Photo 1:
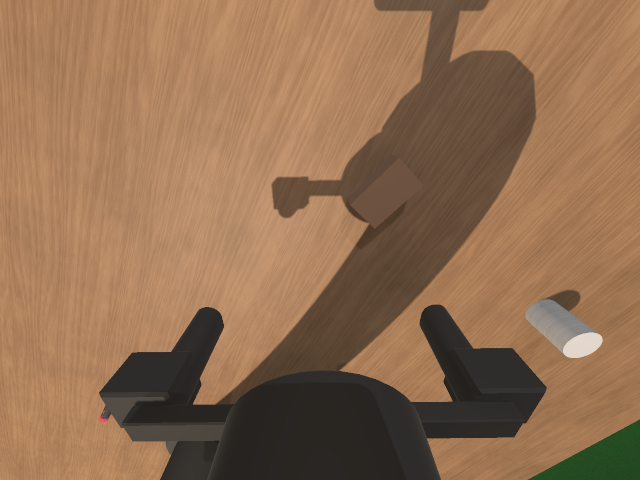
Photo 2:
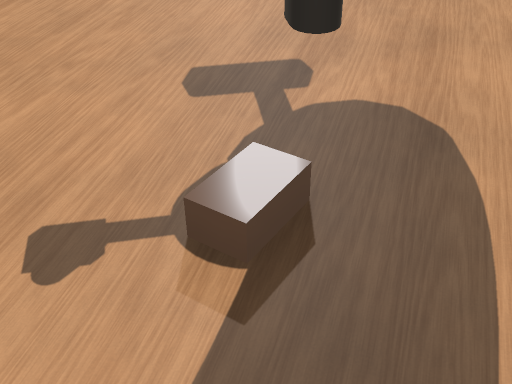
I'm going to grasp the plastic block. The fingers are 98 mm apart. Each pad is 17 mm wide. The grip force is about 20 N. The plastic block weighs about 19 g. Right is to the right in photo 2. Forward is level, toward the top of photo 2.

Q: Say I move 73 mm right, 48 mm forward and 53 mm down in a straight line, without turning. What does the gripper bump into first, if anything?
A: Nothing
